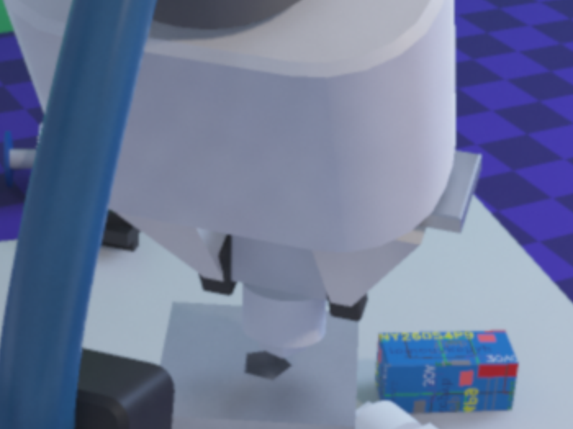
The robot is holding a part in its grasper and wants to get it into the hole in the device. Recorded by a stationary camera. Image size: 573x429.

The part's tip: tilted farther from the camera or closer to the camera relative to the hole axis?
Closer

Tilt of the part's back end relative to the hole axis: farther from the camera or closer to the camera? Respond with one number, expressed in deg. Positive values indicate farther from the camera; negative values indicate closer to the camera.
+6

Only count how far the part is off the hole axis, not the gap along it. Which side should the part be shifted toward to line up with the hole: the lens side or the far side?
the far side

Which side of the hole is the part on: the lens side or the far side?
the lens side

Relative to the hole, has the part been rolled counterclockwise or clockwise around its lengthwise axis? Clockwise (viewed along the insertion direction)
Clockwise

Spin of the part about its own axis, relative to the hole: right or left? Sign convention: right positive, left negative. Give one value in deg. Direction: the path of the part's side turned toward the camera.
-16

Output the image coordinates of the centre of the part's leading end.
[282, 344]

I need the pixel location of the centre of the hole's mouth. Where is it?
[266, 364]

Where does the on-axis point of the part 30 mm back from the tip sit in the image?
[285, 252]

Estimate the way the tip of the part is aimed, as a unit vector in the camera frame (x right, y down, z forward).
[-0.06, 0.83, 0.55]

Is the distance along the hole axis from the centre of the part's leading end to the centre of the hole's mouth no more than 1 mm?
No

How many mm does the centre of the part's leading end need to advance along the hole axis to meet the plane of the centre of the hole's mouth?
8.7 mm

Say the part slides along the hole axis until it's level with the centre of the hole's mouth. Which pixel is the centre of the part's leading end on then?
[282, 368]

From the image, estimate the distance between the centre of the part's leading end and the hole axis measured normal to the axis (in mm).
4.9 mm
